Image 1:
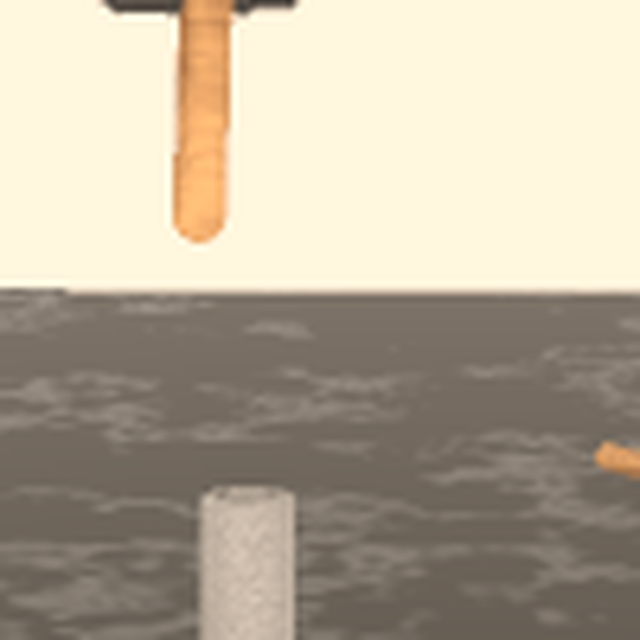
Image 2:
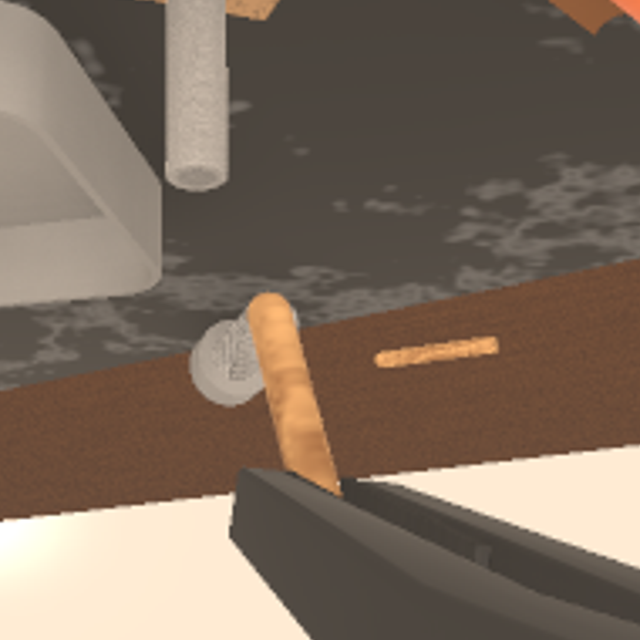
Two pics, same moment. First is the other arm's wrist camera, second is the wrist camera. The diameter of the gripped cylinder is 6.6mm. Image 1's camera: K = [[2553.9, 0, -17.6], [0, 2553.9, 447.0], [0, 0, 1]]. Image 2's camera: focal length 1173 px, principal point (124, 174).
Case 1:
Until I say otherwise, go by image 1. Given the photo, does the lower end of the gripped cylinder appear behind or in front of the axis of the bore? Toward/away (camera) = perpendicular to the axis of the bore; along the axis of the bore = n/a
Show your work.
Image 1: tip at (198, 242), bore at (247, 495)
Image 2: tip at (264, 295), bore at (196, 177)
Let g be the gap along the axis, d the offset away from image 1's camera, and s the offset to the right in image 1
s ≈ -5.6 mm
In image 1 it looks 30.9 mm out along the axis: 0.98 g + 0.2 d = 30.9
In image 2 it looks 10.1 mm across the axis (right is positive): 0.74 d + 0.68 s = 10.1
Solving: g = 27.7 mm, d = 18.8 mm
Answer: behind

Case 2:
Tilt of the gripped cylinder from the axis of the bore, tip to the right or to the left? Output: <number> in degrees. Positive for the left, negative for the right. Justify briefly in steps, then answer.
Tip at (198, 242)
20 mm back along its center line: (203, 80)
If it were straight, that would be at (197, 77)
The difference has a component of 5.8 px to the right
At about 8.26 px/mm, that's 5.8 / 8.26 = 0.7 mm
Its tail end leans asin(0.7 / 20) = 2° that way, so its tip points to the left
Answer: +2

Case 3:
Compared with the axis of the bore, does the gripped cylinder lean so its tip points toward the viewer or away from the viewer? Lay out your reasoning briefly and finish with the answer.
If it were straight, the gripped cylinder would be seen about 84° from end-on
It's seen about 98° from end-on
Its tail end leans 98 - 84 = 14° away from the viewer, so its tip points toward the viewer
Answer: toward

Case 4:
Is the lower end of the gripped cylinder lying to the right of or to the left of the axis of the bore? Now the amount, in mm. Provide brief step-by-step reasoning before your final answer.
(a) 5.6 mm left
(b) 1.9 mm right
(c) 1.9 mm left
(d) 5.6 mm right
Tip at (198, 242), bore at (247, 495)
Gap along the axis ≈ 27.7 mm
Pushed straight in, it lands at (200, 465)
Its miss has a component of 46.8 px to the left
Scale that way ≈ 8.35 px/mm
Offset = 46.8 / 8.35 = 5.6 mm
Answer: a
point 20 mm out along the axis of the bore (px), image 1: (246, 325)
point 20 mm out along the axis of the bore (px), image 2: (197, 286)
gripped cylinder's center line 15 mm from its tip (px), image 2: (288, 387)
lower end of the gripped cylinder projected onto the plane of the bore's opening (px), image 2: (259, 132)
